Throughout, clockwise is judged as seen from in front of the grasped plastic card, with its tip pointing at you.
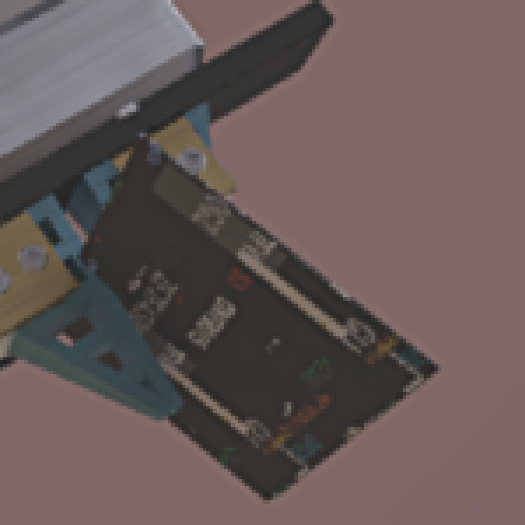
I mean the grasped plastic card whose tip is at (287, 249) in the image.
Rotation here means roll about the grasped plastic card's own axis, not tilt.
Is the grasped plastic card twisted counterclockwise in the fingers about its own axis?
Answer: Yes
